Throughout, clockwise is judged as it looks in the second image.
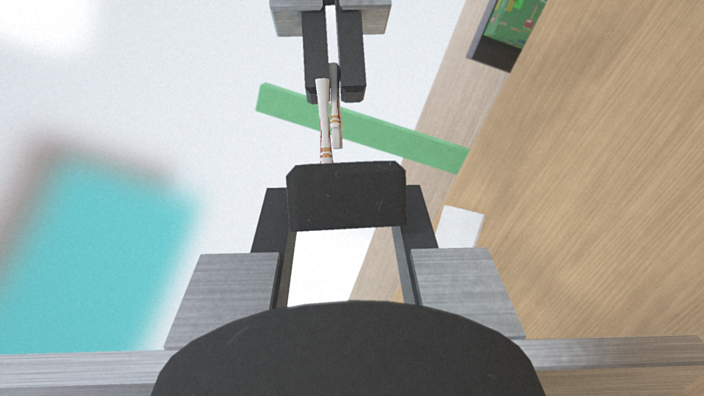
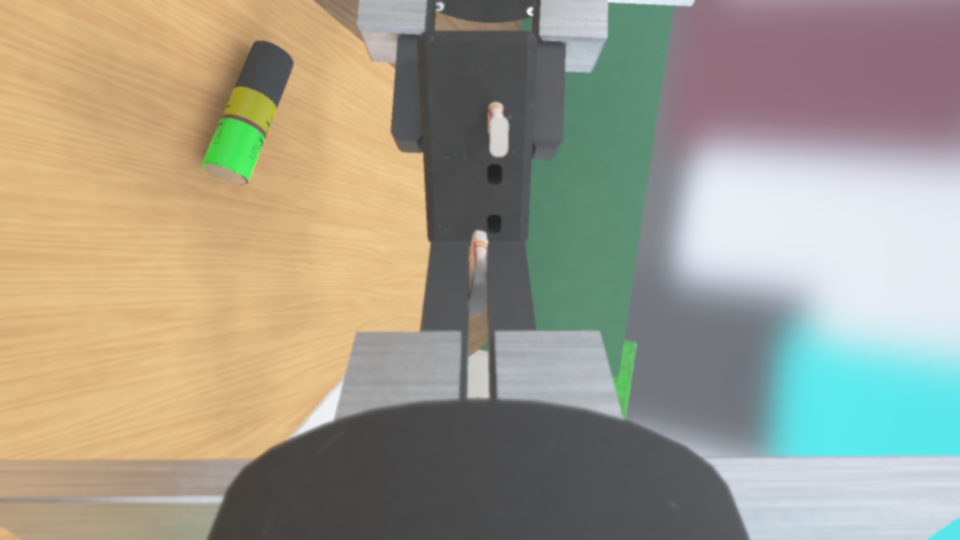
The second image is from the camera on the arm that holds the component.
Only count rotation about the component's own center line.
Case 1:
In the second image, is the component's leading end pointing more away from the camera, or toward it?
Away
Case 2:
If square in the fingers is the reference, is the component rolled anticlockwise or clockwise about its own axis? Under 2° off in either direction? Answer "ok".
Clockwise
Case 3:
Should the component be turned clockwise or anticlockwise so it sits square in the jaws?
Anticlockwise
